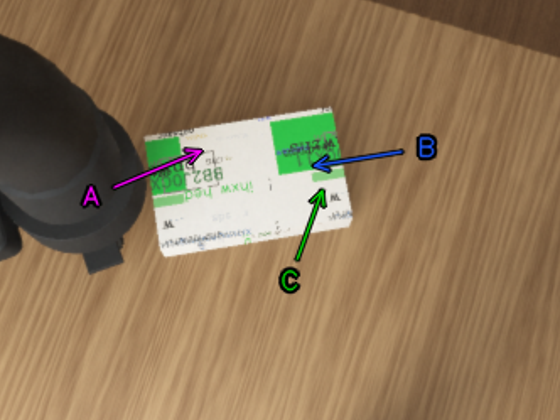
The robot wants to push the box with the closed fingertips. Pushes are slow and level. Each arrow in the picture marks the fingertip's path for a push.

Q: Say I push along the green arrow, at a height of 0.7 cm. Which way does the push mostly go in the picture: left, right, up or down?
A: up

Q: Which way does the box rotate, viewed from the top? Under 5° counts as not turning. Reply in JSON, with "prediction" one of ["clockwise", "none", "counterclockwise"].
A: {"prediction": "counterclockwise"}
